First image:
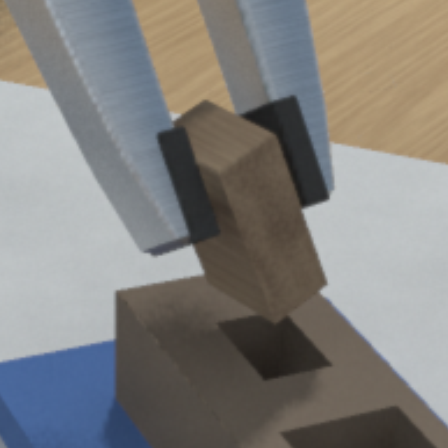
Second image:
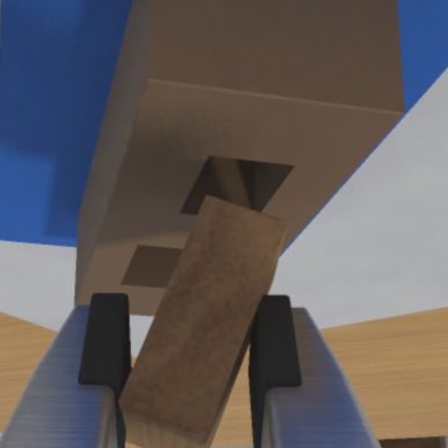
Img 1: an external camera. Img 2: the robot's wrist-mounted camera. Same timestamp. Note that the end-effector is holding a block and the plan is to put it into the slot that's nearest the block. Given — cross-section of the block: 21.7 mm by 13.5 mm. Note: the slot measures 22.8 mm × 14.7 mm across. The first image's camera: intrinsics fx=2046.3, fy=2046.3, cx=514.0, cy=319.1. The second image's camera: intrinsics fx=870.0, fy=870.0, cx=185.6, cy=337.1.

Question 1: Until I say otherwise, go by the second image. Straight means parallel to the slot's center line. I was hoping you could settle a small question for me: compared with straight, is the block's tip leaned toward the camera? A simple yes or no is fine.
No

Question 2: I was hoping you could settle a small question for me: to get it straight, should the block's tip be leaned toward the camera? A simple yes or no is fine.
Yes

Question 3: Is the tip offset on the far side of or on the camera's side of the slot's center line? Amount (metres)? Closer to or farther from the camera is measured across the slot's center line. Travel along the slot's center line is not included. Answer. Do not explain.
Camera's side, 0.0041 m

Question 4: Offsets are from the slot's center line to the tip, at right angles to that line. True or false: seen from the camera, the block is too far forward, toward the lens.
True

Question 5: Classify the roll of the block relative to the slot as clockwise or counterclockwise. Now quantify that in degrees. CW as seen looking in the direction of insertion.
Counterclockwise, 12.7 degrees

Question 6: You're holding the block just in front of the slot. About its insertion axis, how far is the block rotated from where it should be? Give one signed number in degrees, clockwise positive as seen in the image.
-12.7°

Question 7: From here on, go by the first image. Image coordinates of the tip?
x=268, y=285

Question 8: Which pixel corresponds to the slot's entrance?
x=273, y=344

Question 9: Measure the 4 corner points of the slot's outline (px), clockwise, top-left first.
x=215, y=322, x=282, y=309, x=333, y=365, x=264, y=380

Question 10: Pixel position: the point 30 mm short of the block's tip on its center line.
x=222, y=164

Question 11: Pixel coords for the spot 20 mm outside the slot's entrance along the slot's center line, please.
x=278, y=254

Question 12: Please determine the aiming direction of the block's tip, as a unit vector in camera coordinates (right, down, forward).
[0.20, 0.74, 0.64]

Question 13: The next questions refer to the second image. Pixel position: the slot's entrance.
x=233, y=190

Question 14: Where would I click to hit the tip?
x=242, y=238

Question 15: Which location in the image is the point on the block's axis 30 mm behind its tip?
x=178, y=399

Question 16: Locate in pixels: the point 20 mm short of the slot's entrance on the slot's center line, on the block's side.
x=234, y=298

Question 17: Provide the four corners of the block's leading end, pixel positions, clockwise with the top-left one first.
x=206, y=192, x=288, y=220, x=273, y=279, x=202, y=254

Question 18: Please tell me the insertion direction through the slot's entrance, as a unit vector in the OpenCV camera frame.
[0.01, -0.96, 0.28]

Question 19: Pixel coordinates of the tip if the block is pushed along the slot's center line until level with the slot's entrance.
x=242, y=180

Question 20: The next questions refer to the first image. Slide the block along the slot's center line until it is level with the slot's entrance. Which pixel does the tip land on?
x=265, y=333
